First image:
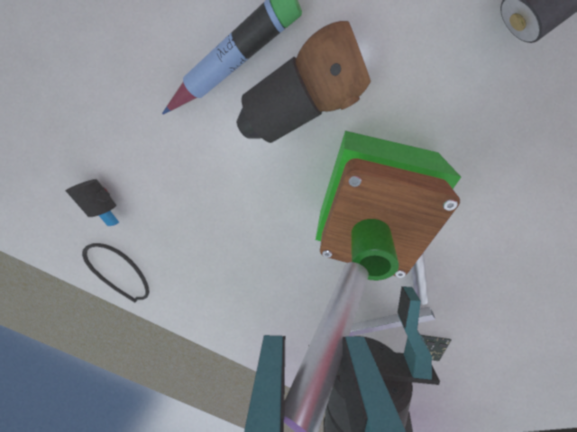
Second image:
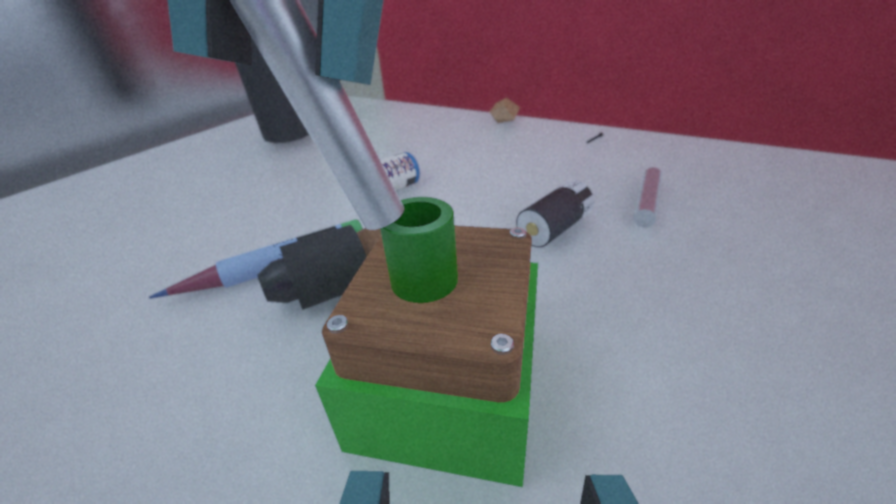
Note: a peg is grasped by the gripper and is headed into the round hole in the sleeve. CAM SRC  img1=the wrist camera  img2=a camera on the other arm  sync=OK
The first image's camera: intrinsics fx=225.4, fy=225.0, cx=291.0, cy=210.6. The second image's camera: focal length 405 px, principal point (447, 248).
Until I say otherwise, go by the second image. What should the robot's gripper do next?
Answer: Tilt the peg's tail end 17° to the right, pivoting on its tip. Move the peg 9.7 mm to the right and 2.0 mm further from the camera. Then push it straight in.
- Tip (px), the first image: (355, 271)
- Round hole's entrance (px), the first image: (374, 266)
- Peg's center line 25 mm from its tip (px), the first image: (340, 311)
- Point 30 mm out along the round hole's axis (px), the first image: (381, 321)
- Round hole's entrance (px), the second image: (416, 213)
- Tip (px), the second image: (383, 215)
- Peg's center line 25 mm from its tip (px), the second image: (342, 139)
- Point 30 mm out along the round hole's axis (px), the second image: (403, 115)
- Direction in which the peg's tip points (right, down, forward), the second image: [0.35, 0.75, 0.56]
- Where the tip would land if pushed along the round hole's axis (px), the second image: (384, 221)
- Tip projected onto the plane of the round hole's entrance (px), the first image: (355, 268)
